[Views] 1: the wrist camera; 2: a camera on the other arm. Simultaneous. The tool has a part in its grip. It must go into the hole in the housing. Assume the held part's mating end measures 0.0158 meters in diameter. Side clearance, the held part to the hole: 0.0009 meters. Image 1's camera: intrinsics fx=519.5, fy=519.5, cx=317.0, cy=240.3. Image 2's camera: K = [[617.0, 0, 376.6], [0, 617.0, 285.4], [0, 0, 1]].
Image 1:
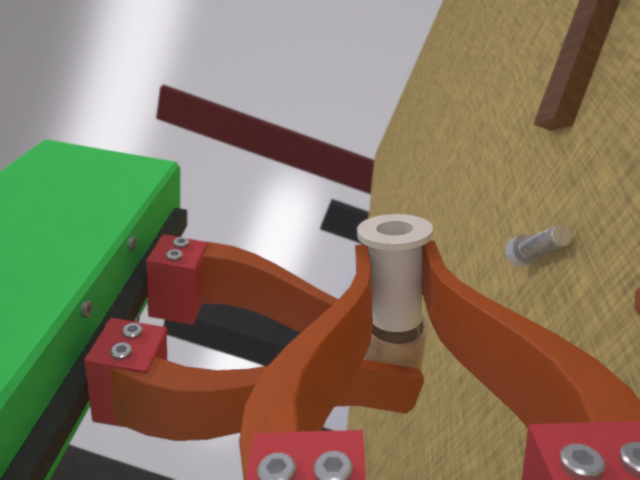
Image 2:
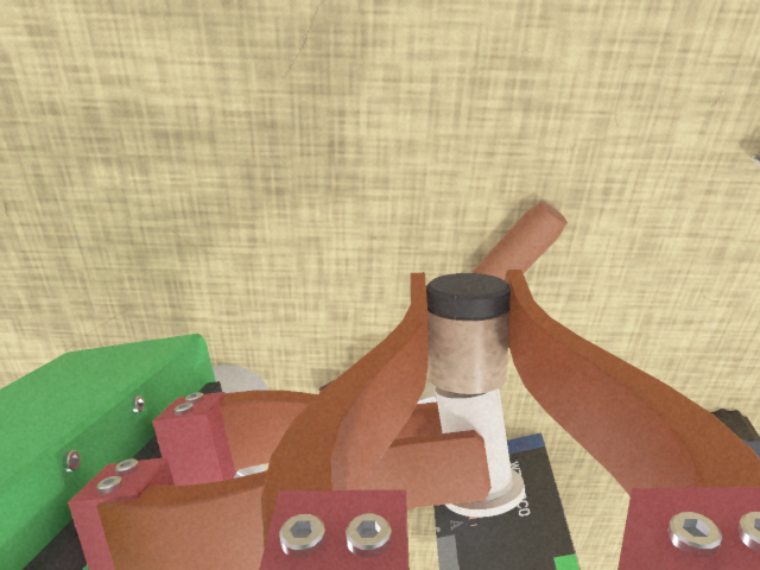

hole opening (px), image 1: [395, 323]
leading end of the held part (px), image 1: [396, 317]
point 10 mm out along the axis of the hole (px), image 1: [397, 299]
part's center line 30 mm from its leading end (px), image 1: [394, 228]
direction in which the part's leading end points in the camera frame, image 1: [0.08, 0.91, 0.41]
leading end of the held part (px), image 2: [466, 385]
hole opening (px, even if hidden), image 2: [466, 375]
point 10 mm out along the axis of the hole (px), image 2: [466, 411]
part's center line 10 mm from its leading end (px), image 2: [472, 422]
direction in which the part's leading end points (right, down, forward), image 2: [-0.17, -0.96, -0.21]
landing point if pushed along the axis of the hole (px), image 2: [466, 375]
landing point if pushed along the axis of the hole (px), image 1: [395, 323]
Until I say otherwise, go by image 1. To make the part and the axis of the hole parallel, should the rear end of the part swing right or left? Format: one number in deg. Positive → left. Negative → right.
-5
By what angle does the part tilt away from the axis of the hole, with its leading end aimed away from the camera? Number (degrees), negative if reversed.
-8
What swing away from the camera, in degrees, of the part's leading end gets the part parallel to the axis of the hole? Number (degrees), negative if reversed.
8
